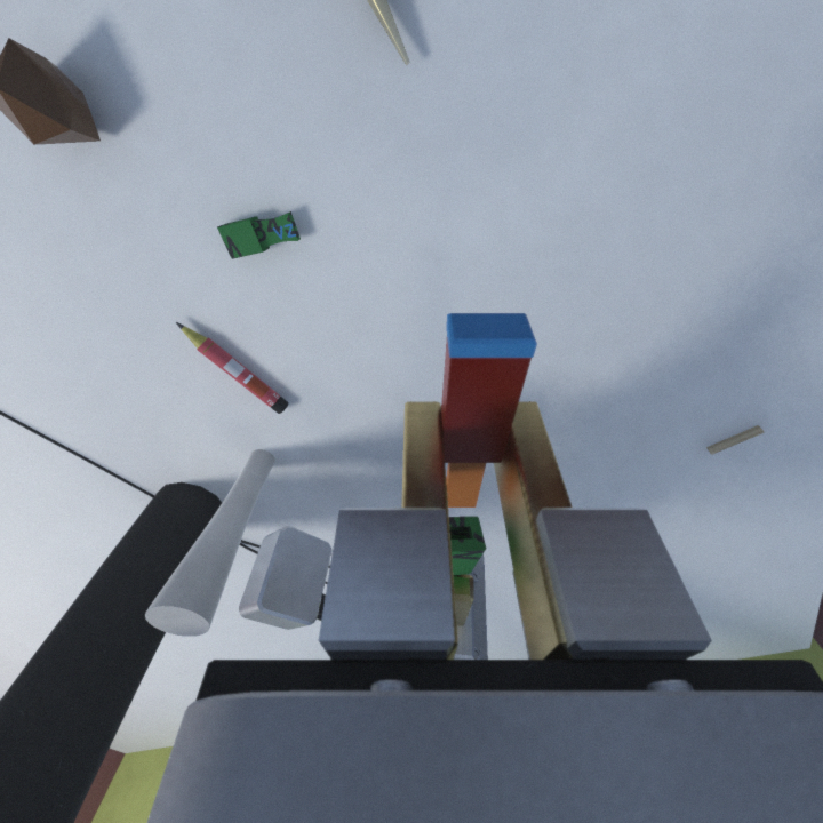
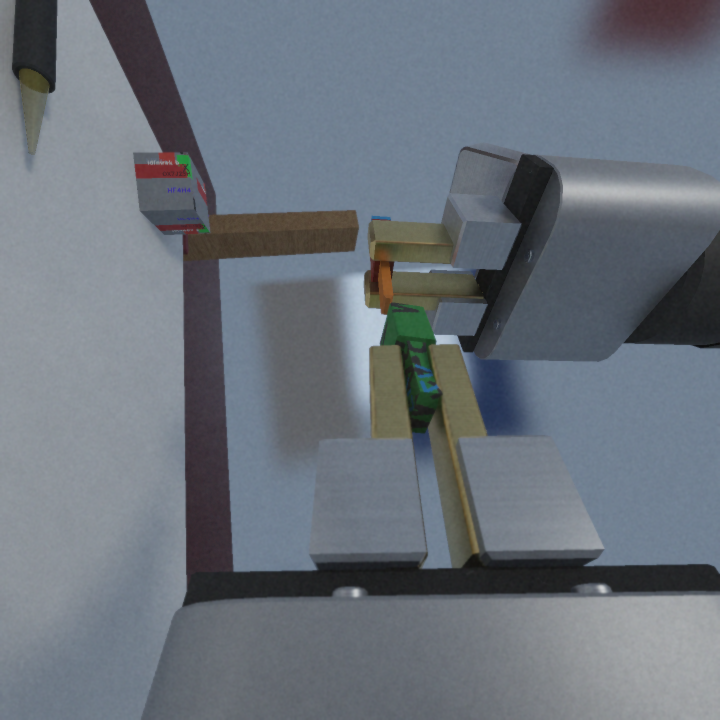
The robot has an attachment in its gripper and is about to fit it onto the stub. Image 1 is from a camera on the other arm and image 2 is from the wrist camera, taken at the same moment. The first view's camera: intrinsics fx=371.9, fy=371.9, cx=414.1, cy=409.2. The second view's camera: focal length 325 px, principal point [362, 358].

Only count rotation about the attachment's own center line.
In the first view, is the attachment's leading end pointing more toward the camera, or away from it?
Toward
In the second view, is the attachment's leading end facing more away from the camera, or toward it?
Away
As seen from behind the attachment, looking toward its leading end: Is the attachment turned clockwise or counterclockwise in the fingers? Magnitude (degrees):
11° clockwise
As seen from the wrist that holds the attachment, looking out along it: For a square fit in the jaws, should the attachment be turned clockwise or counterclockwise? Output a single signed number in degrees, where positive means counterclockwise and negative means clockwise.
11
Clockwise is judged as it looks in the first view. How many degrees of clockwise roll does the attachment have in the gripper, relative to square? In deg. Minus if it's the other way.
-11
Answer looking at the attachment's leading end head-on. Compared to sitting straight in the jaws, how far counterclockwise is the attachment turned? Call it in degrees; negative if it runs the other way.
11
